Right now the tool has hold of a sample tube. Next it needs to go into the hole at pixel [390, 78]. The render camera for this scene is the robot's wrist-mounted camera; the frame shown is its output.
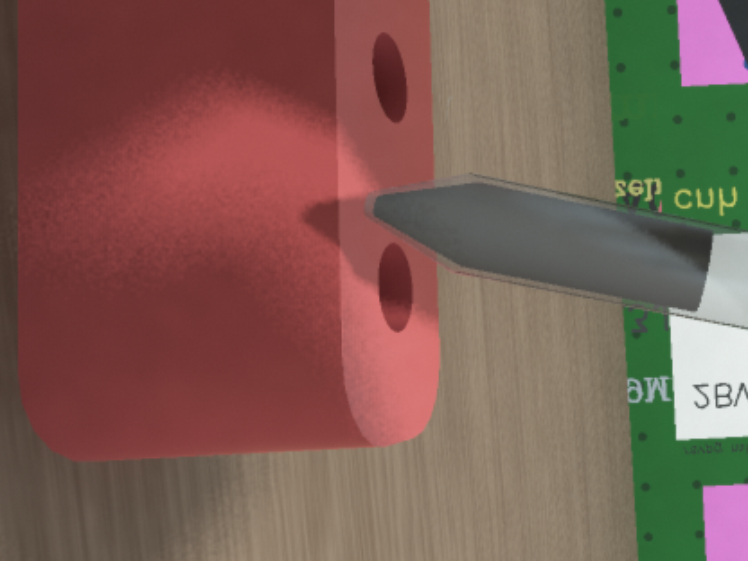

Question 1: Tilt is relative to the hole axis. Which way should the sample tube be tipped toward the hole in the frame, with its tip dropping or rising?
dropping
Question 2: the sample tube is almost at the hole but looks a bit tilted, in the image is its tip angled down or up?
its tip is angled up.
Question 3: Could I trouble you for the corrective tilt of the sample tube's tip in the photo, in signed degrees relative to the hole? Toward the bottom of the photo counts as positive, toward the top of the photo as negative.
+15°
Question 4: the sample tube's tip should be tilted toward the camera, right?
no
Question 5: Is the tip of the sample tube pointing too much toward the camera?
Yes
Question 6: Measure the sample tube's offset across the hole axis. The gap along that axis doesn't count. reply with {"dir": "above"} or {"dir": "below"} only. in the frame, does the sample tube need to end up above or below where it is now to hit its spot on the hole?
{"dir": "above"}
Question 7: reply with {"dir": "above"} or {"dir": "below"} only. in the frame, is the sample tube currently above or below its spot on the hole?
{"dir": "below"}
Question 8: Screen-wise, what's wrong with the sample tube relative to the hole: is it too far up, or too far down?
It's too far down on the screen.
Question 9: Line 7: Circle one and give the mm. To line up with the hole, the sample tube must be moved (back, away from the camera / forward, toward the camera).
Back, away from the camera, 26.9 mm
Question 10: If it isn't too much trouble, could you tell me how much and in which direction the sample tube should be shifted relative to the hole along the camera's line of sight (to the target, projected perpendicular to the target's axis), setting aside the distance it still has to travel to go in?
26.9 mm away from the camera
